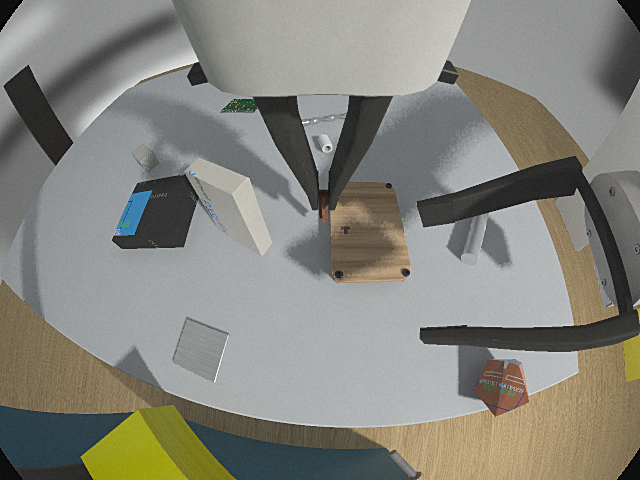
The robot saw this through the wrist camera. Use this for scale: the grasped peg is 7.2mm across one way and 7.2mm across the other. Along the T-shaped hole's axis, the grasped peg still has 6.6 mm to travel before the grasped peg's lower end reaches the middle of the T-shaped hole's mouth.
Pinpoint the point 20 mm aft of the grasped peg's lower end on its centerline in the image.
(323, 205)

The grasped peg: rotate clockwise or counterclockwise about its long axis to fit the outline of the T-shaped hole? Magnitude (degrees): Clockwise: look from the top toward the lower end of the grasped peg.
Hard to tell from this view: somewhere between 6° clockwise and 27° counterclockwise. I'd look again from closer, or from another side.

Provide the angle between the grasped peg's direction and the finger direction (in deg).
16

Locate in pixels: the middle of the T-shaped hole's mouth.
(345, 229)

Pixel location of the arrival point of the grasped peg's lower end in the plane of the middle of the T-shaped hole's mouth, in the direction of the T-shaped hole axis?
(323, 224)

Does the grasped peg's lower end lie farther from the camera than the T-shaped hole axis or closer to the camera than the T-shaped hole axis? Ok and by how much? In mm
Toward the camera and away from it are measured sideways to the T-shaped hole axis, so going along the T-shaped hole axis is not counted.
4.0 mm farther

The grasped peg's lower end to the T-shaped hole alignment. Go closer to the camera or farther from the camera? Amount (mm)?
4.0 mm closer

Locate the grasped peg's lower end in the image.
(323, 220)
